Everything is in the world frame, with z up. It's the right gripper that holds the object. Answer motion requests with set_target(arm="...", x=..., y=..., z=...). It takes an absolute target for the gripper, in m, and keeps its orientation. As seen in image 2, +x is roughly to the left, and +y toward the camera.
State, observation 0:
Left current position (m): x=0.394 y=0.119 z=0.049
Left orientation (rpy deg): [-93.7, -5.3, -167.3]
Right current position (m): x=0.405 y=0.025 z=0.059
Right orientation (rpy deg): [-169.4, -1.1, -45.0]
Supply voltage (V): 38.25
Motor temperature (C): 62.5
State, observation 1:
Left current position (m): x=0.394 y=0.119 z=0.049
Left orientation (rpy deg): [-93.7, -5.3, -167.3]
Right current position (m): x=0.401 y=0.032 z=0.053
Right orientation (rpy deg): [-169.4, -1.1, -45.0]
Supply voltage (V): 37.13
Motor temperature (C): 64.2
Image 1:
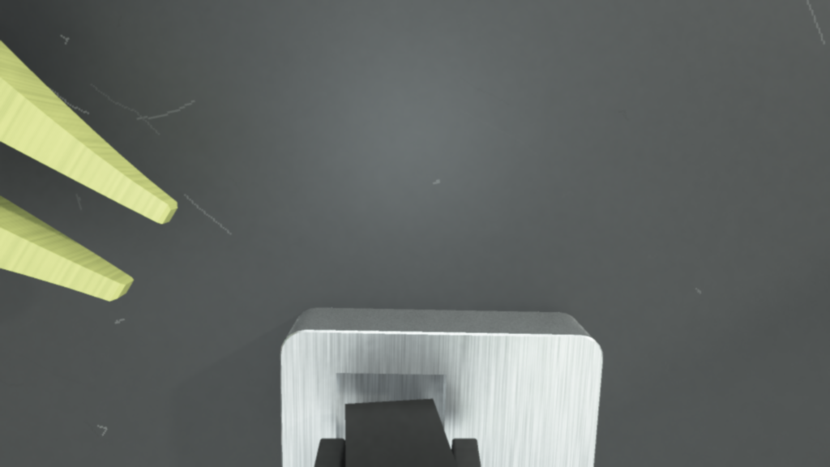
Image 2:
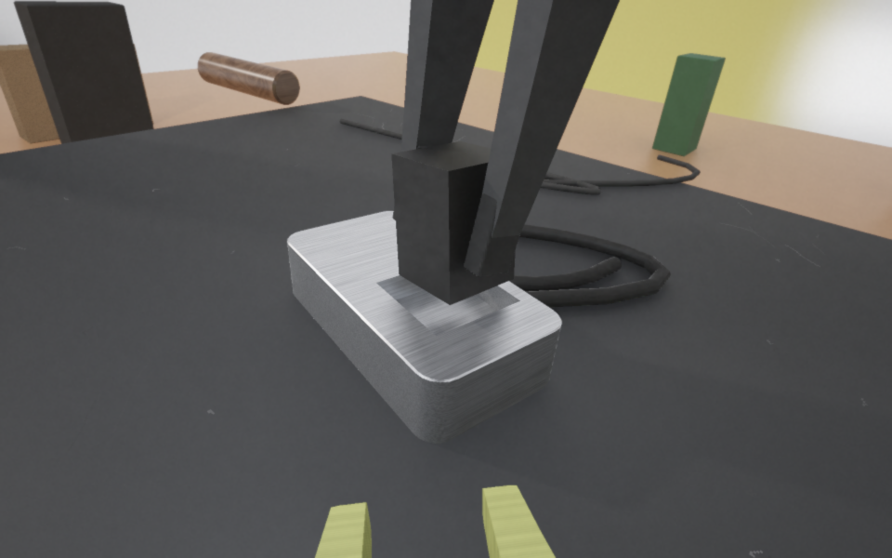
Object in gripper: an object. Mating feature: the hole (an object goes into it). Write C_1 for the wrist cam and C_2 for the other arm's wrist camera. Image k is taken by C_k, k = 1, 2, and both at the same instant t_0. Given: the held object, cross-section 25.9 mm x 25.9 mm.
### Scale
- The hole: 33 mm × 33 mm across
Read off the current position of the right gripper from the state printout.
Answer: x=0.401 y=0.032 z=0.053
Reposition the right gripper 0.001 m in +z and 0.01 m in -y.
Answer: set_target(arm="right", x=0.401, y=0.022, z=0.054)
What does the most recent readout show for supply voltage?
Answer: 37.13 V
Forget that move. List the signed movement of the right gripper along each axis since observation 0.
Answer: x=-0.004 y=0.007 z=-0.006
